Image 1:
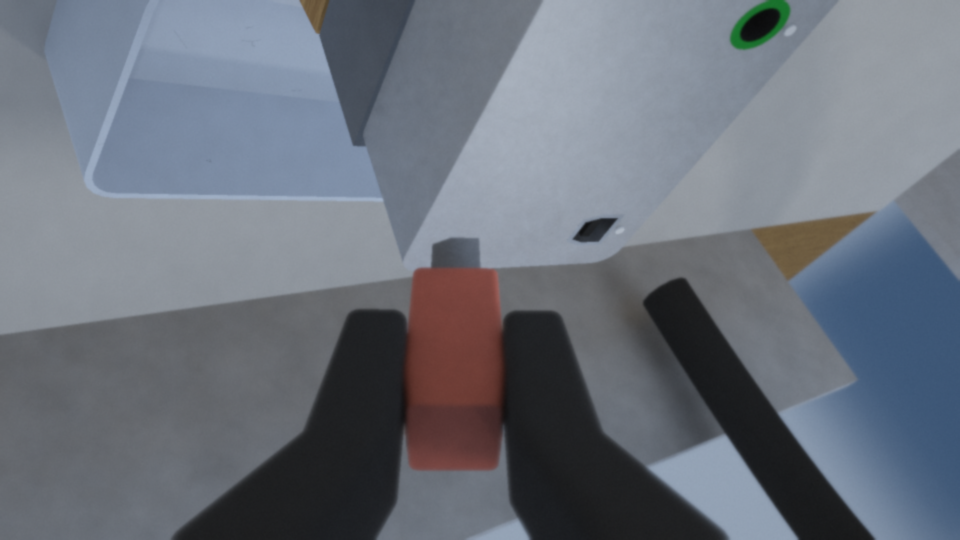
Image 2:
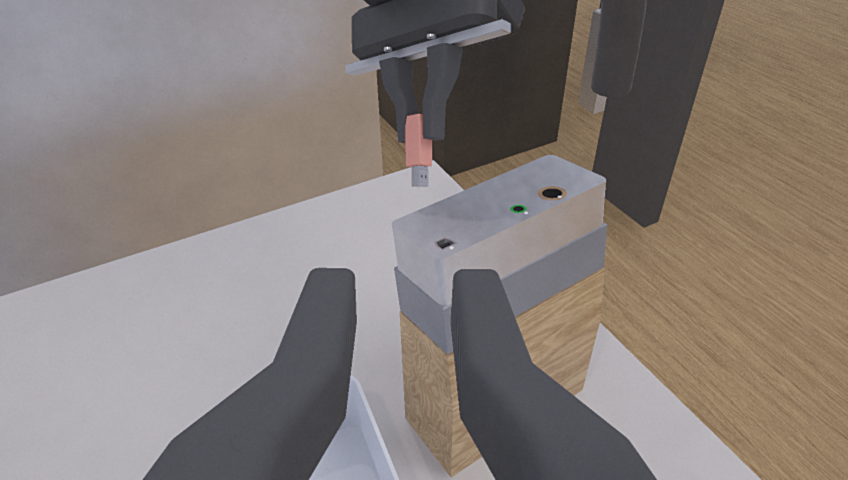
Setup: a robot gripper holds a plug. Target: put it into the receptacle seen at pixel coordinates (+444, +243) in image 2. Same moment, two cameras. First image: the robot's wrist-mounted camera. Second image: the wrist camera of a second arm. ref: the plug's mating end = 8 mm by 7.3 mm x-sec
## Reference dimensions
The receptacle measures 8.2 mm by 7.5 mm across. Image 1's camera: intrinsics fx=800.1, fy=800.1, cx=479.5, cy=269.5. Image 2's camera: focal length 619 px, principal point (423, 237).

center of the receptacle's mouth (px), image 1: (593, 230)
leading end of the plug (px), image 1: (455, 259)
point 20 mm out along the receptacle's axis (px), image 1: (632, 314)
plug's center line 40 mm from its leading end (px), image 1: (454, 428)
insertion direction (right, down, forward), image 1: [-0.31, -0.83, 0.47]
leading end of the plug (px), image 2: (419, 186)
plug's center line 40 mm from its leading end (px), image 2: (418, 119)
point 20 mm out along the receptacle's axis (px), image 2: (441, 211)
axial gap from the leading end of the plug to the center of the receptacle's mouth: 14 mm
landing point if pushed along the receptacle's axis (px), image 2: (421, 206)
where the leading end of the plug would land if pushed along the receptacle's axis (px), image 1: (431, 191)

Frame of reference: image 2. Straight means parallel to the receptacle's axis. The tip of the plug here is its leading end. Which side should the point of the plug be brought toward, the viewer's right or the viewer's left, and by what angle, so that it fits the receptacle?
The viewer's right, 5°

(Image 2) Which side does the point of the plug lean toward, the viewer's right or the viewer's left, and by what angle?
The viewer's left, 5°

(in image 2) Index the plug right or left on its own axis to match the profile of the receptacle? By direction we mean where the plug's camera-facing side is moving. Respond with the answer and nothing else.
left

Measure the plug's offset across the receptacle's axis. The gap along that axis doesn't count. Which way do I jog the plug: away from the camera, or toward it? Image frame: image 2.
toward

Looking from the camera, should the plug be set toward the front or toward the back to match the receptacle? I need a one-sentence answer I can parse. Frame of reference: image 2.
It should be set toward the front.

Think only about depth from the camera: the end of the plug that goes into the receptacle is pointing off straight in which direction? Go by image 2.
Toward the camera

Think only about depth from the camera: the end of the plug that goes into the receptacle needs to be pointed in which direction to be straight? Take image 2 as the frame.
Away from the camera

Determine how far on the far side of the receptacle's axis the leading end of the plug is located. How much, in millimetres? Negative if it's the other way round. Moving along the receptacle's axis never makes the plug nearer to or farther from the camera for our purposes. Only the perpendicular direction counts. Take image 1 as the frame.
-35

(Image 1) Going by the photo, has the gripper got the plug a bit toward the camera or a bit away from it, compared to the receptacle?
A bit toward the camera, 35 mm.
